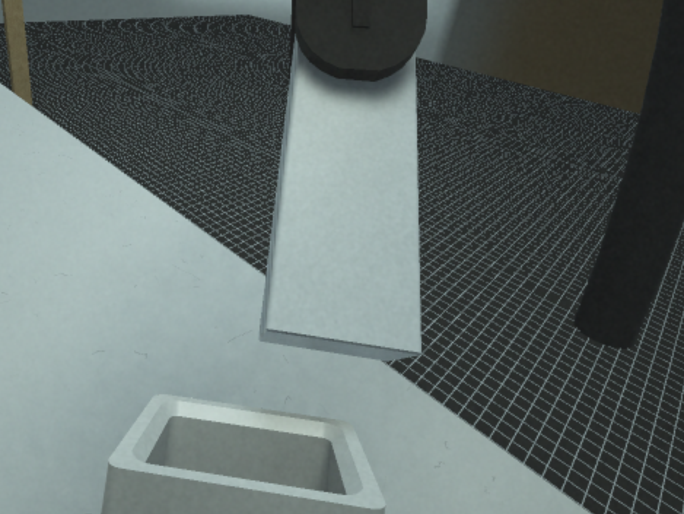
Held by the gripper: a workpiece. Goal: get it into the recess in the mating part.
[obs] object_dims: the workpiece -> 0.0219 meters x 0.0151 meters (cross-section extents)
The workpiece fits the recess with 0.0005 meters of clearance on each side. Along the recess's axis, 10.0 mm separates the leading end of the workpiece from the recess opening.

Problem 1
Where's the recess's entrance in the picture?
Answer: [248, 439]

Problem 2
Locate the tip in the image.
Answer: [332, 347]

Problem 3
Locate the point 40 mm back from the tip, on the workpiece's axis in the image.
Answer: [344, 123]

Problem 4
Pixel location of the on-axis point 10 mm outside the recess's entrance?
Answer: [257, 357]

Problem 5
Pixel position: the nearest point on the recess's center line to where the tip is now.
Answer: [257, 357]

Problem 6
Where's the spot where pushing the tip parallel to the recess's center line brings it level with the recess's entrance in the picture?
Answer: [326, 416]

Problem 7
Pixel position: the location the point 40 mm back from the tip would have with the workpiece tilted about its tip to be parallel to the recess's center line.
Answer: [354, 93]

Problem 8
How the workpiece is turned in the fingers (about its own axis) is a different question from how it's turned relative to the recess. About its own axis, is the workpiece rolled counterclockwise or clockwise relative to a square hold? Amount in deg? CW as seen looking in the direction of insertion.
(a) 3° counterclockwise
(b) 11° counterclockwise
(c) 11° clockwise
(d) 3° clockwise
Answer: a

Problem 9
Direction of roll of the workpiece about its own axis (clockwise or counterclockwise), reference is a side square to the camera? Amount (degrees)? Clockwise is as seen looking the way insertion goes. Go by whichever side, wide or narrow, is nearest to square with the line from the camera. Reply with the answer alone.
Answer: Counterclockwise, 11°

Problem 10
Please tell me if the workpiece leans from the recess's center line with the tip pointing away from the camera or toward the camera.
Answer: Toward

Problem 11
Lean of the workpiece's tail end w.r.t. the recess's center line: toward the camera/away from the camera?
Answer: Away

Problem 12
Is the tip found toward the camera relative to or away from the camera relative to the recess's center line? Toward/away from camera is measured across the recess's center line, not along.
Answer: Away

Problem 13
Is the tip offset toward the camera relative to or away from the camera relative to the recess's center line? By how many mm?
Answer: Away, 12.8 mm

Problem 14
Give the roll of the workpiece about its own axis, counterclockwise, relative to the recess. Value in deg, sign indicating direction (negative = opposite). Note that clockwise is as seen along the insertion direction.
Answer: 3
